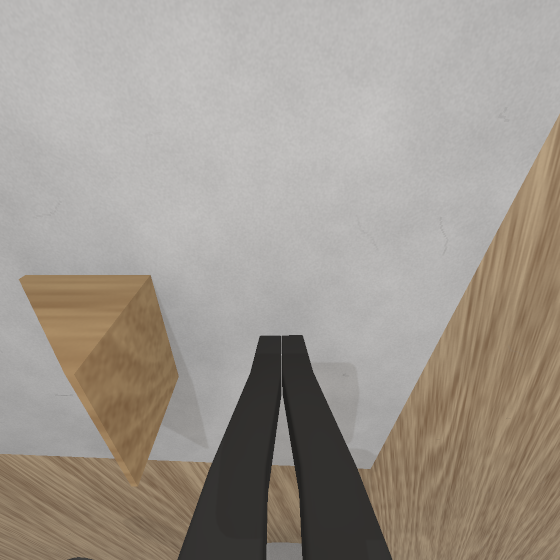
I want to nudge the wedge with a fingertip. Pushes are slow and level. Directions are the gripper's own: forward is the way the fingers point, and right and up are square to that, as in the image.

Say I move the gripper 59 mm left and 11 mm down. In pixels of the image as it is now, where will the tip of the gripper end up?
(130, 369)

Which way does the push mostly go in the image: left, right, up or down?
left

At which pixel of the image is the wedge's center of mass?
(108, 360)

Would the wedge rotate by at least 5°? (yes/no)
yes

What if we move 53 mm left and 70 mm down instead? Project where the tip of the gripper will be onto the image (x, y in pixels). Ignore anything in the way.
(178, 449)
